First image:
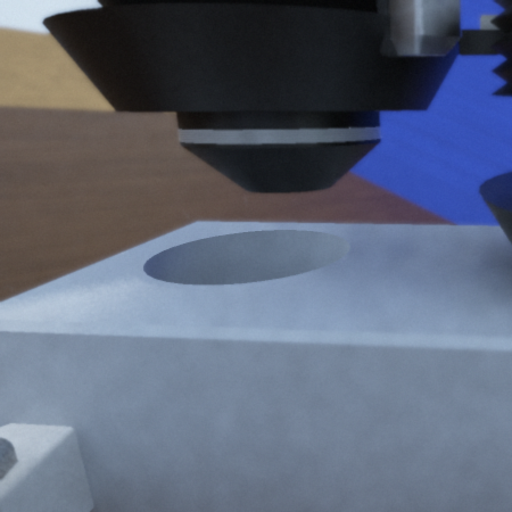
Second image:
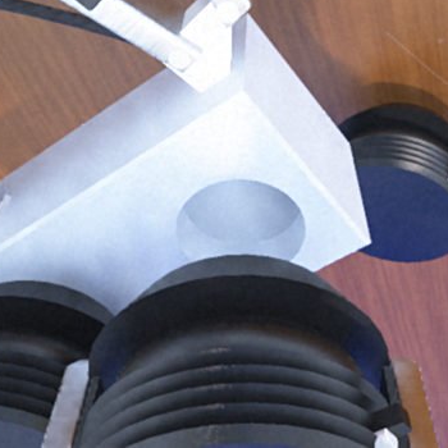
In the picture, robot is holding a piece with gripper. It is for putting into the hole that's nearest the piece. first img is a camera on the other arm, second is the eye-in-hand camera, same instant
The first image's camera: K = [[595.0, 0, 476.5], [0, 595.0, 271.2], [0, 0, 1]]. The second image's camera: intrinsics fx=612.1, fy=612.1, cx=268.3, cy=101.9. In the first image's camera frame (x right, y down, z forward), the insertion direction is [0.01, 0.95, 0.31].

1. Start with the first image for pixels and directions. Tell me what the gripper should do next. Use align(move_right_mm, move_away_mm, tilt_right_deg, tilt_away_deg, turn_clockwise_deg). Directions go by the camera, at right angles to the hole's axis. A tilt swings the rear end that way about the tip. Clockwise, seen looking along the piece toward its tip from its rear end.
align(-6.8, -3.6, -1, -3, 0)
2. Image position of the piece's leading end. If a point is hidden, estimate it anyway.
(289, 188)
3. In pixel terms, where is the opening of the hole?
(252, 253)
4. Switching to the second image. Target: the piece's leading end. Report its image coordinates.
(240, 285)
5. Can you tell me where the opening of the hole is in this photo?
(241, 231)
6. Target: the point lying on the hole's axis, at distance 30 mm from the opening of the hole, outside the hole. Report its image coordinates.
(236, 339)
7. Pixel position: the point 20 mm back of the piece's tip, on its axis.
(240, 365)
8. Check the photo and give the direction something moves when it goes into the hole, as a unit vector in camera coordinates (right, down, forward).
[-0.01, -0.50, 0.86]
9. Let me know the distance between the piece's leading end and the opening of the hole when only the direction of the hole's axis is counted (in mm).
9.2 mm
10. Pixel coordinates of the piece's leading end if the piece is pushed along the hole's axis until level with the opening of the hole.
(241, 255)
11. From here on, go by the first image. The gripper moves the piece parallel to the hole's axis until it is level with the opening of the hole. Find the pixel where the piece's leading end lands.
(295, 243)
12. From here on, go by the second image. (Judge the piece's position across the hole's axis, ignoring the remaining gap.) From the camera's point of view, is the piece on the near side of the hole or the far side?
The far side.
